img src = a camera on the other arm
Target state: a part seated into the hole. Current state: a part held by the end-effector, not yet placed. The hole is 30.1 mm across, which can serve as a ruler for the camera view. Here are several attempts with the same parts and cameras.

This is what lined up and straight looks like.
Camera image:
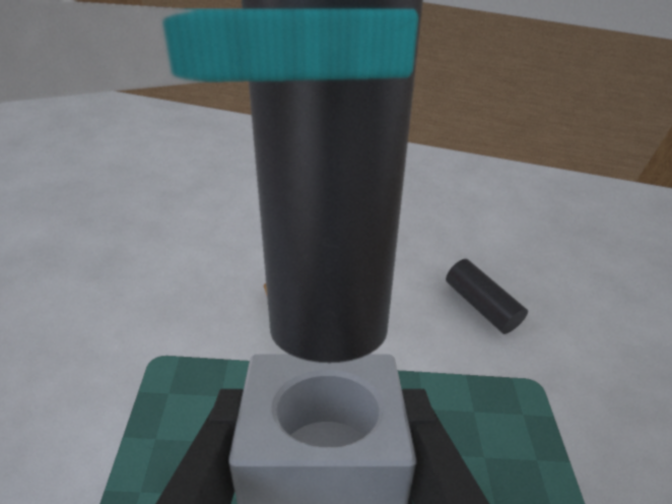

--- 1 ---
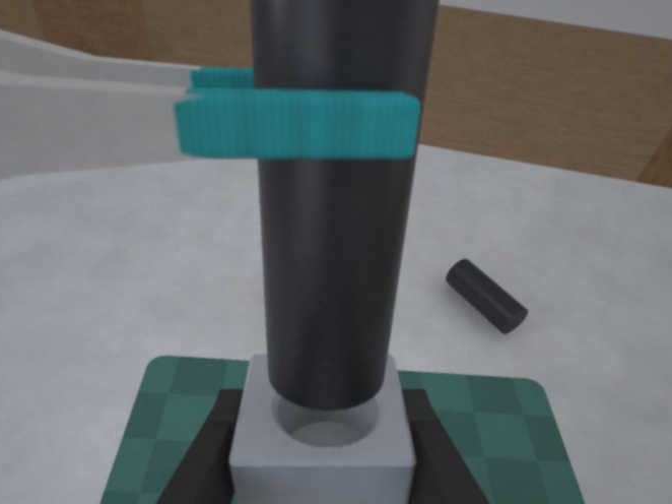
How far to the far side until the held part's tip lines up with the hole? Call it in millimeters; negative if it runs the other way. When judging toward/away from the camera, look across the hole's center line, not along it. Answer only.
6
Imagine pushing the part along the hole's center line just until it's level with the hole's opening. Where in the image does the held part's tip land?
[325, 419]

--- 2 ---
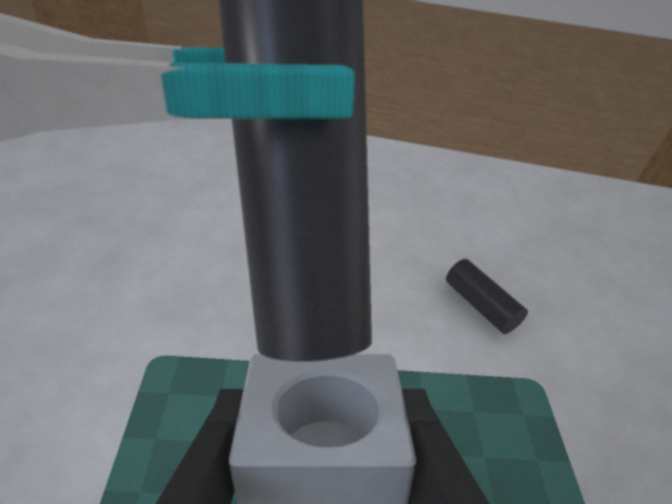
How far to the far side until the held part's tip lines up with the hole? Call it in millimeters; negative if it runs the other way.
1
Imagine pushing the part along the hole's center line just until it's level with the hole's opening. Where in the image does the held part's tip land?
[315, 406]

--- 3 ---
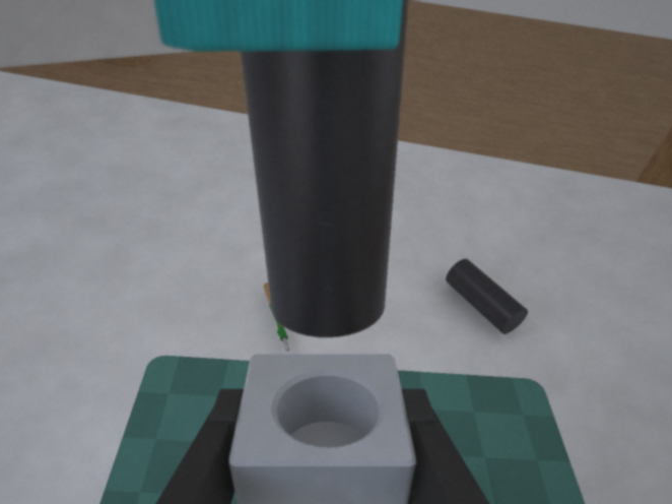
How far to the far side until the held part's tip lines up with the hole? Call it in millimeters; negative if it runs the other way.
-7
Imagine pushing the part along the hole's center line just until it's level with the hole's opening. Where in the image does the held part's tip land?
[327, 389]

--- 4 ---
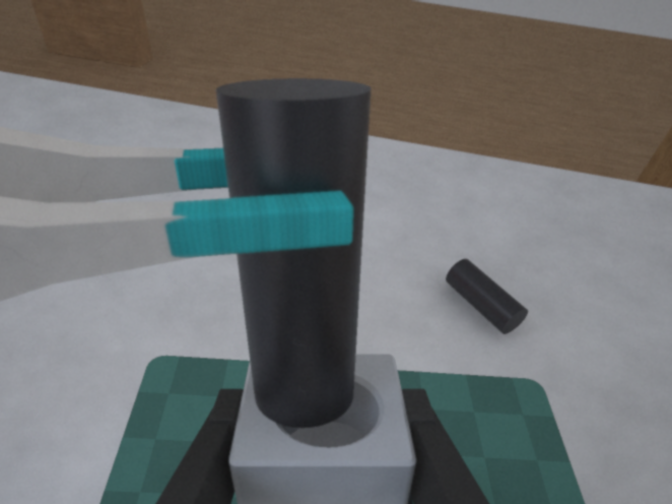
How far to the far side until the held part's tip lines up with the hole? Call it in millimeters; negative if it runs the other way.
-6
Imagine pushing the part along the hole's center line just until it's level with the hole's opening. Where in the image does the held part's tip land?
[304, 392]

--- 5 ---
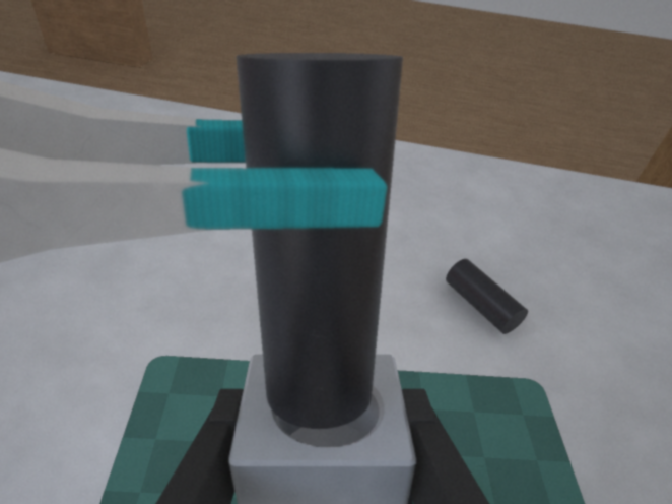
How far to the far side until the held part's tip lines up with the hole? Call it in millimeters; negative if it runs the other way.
0
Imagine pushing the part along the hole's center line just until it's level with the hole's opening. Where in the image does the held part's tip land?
[319, 406]
